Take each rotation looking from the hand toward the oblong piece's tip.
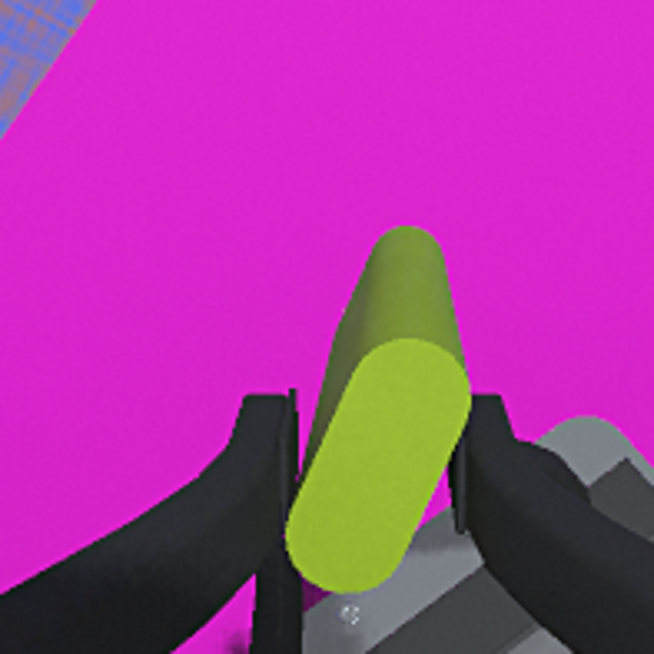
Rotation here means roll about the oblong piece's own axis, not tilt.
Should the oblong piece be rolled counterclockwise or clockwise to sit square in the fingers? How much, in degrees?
24 deg counterclockwise
